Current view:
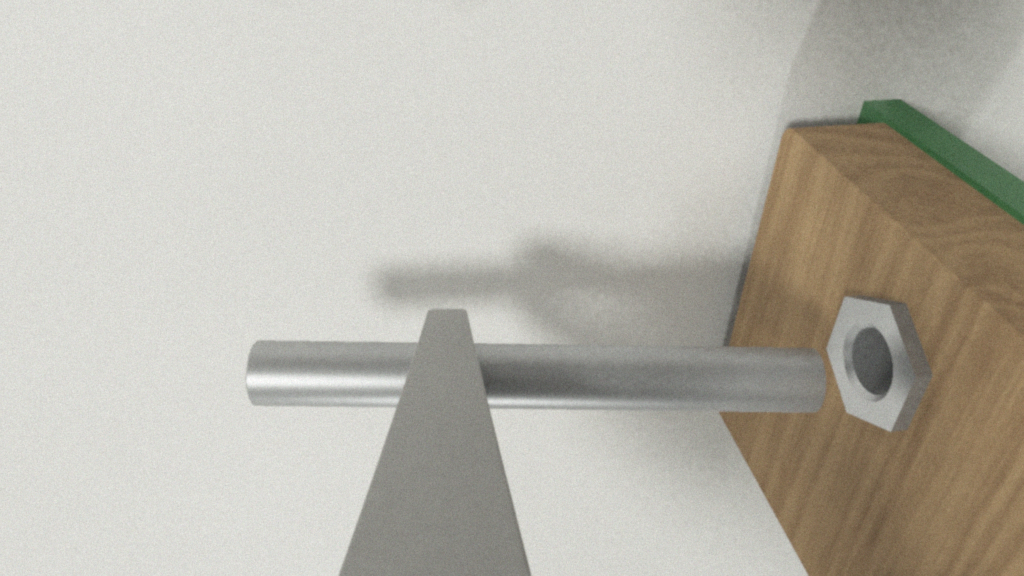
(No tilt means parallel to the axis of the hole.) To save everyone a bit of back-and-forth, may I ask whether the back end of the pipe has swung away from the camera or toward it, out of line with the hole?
Away

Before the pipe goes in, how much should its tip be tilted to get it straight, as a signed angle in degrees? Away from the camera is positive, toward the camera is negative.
+6°

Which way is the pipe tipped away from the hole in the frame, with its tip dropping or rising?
dropping

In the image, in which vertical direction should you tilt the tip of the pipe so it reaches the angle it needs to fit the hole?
Up

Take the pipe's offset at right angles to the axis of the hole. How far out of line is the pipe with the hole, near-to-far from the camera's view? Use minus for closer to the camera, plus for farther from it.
+2.3 mm

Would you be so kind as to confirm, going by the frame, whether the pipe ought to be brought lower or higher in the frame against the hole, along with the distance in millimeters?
Higher, 2.2 mm

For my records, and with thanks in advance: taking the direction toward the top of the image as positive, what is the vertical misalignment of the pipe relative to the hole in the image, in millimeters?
-2.2 mm
